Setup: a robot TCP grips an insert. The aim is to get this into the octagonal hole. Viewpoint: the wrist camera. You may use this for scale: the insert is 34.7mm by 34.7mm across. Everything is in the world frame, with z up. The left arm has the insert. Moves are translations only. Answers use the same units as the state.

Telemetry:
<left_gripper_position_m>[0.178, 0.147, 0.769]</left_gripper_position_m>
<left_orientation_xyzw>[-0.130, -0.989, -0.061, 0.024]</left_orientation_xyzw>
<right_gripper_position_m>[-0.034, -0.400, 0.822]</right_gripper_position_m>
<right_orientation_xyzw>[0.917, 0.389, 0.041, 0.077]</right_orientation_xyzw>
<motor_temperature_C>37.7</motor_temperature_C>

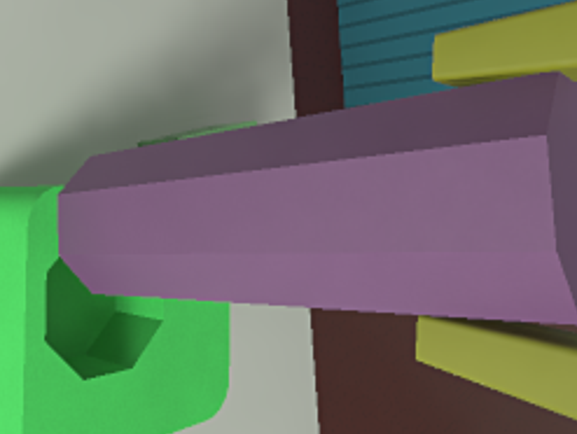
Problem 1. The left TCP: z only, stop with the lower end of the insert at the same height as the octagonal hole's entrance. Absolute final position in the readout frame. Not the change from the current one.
[0.178, 0.147, 0.768]
